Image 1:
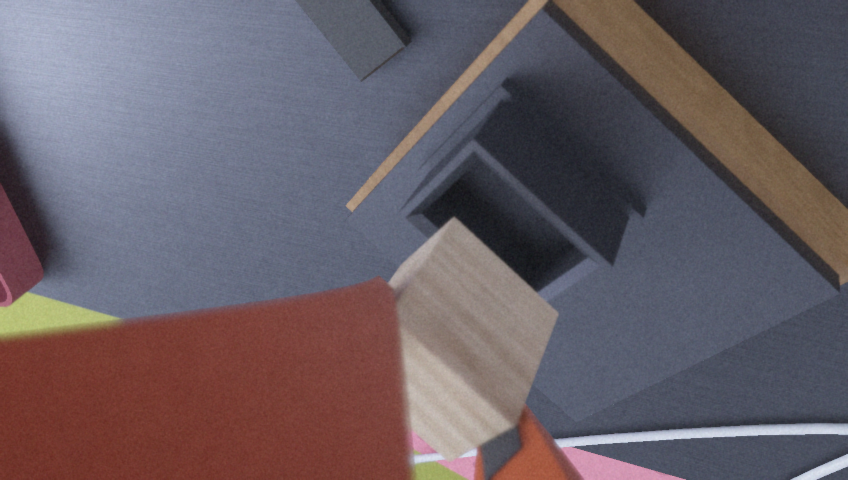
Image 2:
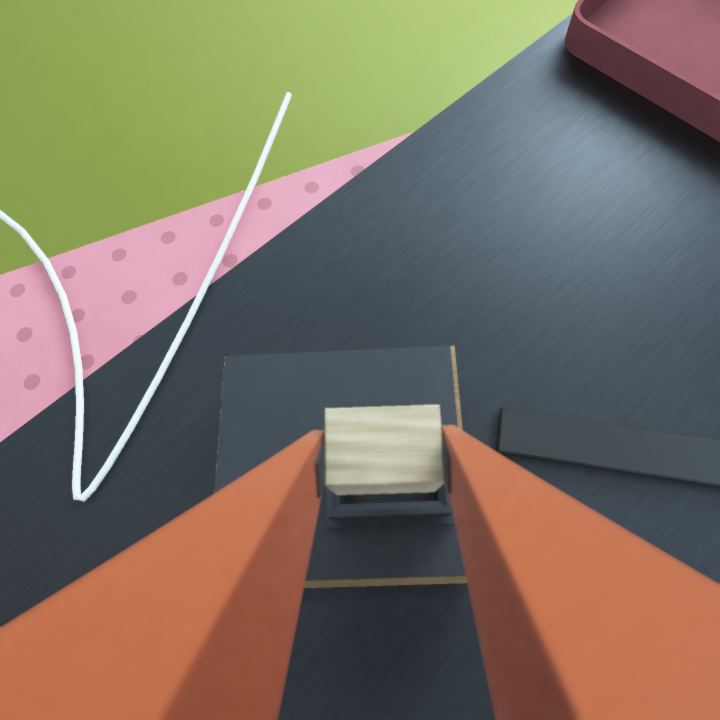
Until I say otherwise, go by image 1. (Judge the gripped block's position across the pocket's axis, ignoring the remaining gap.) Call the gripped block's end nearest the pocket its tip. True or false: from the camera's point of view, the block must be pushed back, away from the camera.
True
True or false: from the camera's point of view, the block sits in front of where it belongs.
True
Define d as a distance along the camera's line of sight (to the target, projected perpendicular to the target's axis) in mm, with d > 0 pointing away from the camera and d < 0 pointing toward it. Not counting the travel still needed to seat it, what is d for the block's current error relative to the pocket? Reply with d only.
-0.8
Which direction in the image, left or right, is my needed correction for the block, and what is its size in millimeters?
Left, 0.7 mm
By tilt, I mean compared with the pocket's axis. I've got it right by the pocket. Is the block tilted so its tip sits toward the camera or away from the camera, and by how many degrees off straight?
Tip away from the camera, 3°
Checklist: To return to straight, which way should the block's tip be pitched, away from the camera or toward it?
The tip should be pitched 3° toward the camera.
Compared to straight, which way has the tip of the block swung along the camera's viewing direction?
Away from the camera
